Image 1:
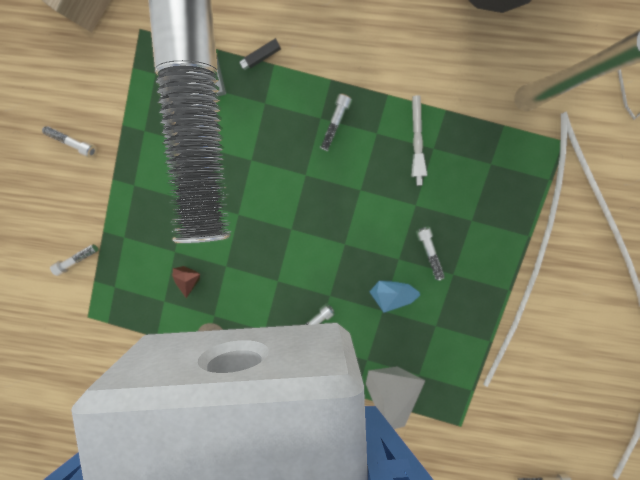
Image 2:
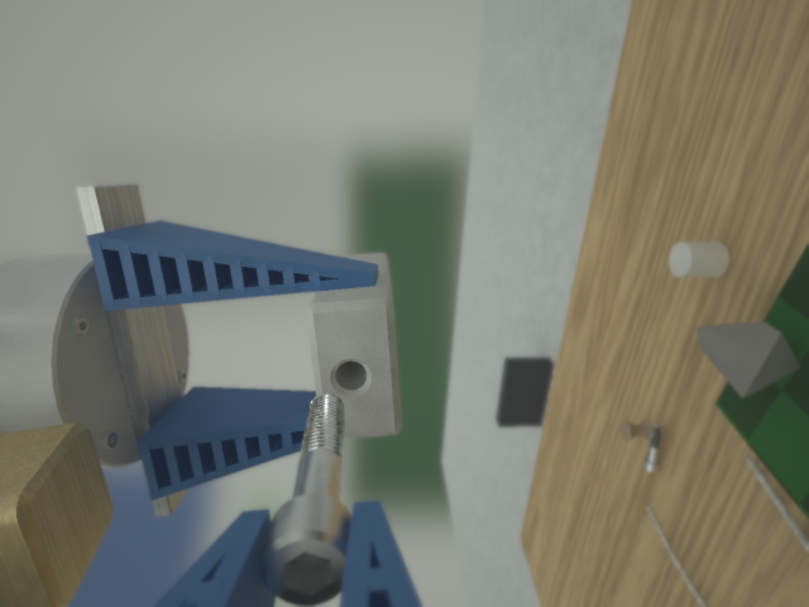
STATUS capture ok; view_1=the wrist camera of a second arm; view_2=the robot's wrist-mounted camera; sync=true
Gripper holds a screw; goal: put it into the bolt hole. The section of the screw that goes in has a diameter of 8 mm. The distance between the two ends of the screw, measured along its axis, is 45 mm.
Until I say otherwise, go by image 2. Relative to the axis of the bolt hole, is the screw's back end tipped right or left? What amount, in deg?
right, 2°
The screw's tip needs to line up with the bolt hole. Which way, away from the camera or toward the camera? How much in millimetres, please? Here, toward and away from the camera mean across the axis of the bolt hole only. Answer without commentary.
away, 1 mm
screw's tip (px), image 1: (202, 239)
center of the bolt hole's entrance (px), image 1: (233, 355)
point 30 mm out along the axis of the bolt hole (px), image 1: (214, 158)
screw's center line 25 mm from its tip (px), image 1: (185, 47)
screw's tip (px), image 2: (327, 408)
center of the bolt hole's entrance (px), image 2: (351, 377)
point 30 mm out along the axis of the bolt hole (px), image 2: (343, 441)
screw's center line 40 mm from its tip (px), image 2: (311, 545)
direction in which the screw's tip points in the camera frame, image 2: [-0.08, -0.26, 0.96]
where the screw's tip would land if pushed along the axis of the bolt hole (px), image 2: (334, 373)
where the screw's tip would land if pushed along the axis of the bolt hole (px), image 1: (216, 369)
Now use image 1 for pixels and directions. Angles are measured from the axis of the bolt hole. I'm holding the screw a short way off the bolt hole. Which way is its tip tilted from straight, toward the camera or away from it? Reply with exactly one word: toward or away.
toward
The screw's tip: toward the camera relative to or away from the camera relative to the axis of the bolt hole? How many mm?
toward, 4 mm
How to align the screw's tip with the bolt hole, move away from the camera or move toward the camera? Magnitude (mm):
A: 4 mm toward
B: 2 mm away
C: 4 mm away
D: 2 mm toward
C
